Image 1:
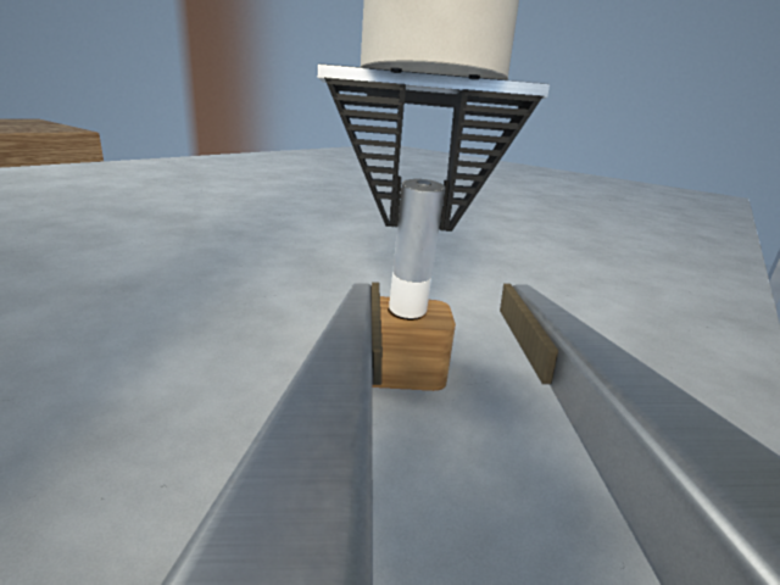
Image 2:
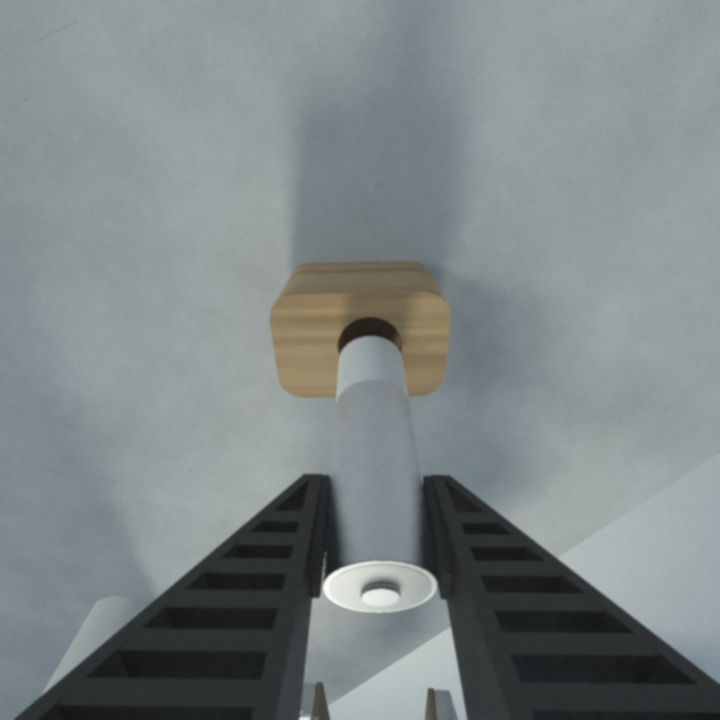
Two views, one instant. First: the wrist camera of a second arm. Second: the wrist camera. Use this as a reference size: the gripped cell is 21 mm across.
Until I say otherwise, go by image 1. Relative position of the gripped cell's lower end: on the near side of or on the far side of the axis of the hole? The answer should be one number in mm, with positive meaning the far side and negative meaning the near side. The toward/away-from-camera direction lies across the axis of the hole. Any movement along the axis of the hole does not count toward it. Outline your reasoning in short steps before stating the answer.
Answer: Image 1: leading end at (407, 307), hole at (406, 311)
Image 2: leading end at (370, 362), hole at (369, 347)
Let g be the gap along the axis, d the offset away from image 1's camera, and s the offset to the right in image 1
s ≈ 0.4 mm
In image 1 it looks 2.1 mm out along the axis: 0.9 g + 0.43 d = 2.1
In image 2 it looks 5.1 mm out along the axis: 0.46 g - 0.88 d + 0.1 s = 5.1
Solving: g = 4.1 mm, d = -3.6 mm
Final answer: -3.6
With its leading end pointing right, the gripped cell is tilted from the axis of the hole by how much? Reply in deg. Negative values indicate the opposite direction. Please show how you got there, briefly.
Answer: Leading end at (407, 307)
50 mm back along its center line: (418, 223)
If it were straight, that would be at (417, 219)
The difference has a component of 2.0 px right
At about 1.98 px/mm, that's 2.0 / 1.98 = 1.0 mm
Its back end leans asin(1.0 / 50) = 1° that way, so its leading end points left
Final answer: -1
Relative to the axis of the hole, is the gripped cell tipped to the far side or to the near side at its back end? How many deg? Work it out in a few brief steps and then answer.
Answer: If it were straight, the gripped cell would be seen about 65° from end-on
It's seen about 58° from end-on
Its back end leans 65 - 58 = 7° to the near side, so its leading end points to the far side
Final answer: 7° to the near side
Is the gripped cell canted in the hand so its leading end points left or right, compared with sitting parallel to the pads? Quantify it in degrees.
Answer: 1° left
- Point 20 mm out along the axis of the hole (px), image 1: (410, 278)
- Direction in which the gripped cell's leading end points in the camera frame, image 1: [-0.09, 0.86, 0.51]
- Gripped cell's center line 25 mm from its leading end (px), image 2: (372, 415)
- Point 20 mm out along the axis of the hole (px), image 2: (371, 378)
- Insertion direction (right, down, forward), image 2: [0.01, -0.49, 0.87]
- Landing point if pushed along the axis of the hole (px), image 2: (370, 356)
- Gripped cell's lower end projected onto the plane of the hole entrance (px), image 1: (407, 314)
